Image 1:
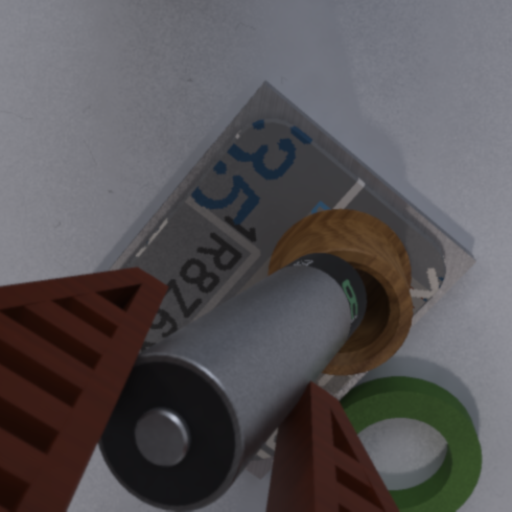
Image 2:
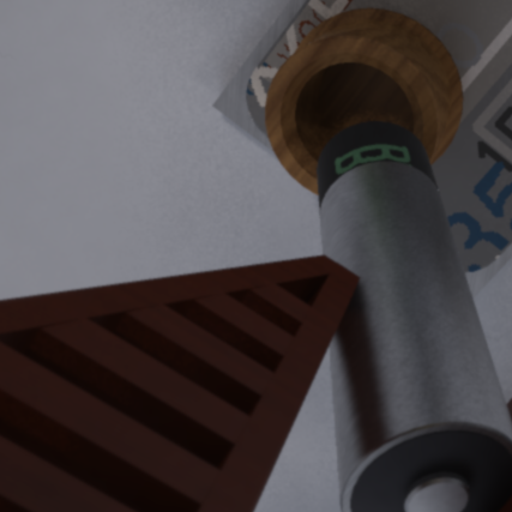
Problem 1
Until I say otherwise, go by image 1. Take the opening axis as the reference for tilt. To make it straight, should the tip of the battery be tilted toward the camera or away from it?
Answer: The tip should be tilted 12.5° toward the camera.
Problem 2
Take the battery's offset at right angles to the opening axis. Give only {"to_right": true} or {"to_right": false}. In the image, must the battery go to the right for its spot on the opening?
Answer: {"to_right": true}
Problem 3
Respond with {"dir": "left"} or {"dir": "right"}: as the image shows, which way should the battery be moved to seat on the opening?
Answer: {"dir": "right"}
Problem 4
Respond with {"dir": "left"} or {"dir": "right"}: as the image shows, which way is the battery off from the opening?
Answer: {"dir": "left"}
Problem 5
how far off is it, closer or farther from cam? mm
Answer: closer, 6.6 mm
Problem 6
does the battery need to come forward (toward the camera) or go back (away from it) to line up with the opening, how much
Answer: back, 6.6 mm
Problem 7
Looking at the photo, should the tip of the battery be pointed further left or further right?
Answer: It should be pointed further left.
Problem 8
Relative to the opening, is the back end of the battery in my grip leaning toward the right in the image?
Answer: No
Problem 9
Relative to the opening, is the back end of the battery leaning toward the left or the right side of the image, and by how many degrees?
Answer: Toward the left side, 15.3 degrees
